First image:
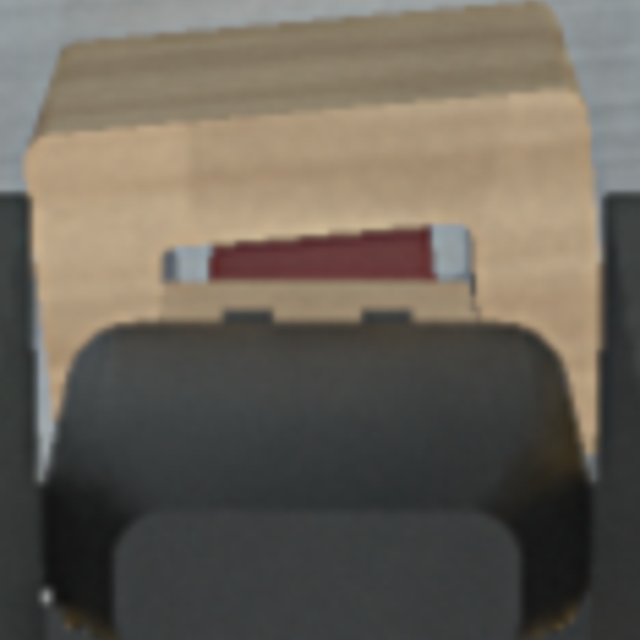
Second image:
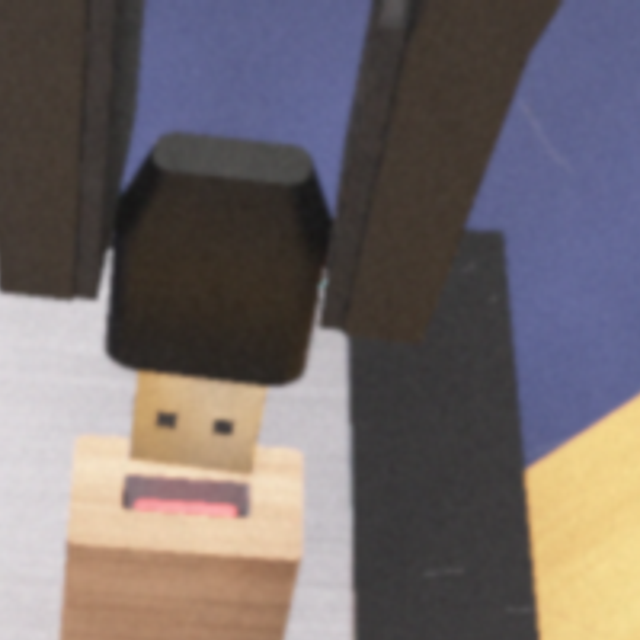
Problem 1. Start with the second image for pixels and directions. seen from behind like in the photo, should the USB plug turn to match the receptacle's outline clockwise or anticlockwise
anticlockwise
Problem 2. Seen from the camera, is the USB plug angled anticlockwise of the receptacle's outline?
No
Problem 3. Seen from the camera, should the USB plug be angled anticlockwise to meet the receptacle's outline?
Yes
